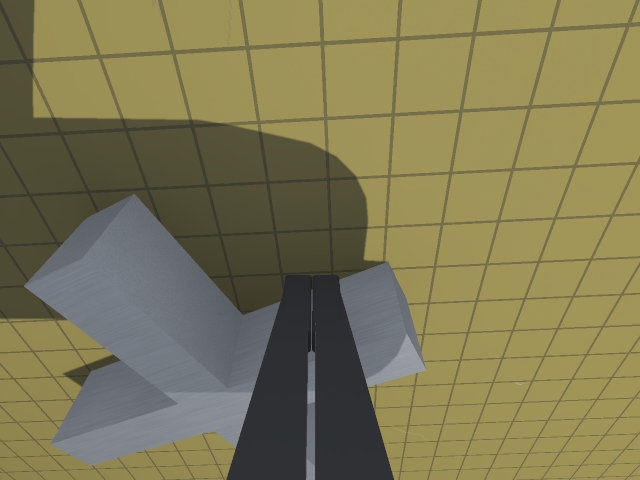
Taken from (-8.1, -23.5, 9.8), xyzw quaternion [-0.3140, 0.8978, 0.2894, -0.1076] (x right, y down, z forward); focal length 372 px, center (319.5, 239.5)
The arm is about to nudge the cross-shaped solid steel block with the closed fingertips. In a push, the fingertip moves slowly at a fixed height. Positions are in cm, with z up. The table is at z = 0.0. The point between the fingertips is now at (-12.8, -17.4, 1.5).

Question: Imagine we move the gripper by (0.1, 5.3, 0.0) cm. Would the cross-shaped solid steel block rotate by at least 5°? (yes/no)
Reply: no

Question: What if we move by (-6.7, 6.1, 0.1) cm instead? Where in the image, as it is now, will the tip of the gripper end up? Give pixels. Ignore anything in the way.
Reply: (346, 435)

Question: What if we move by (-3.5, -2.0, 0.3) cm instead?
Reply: (440, 305)
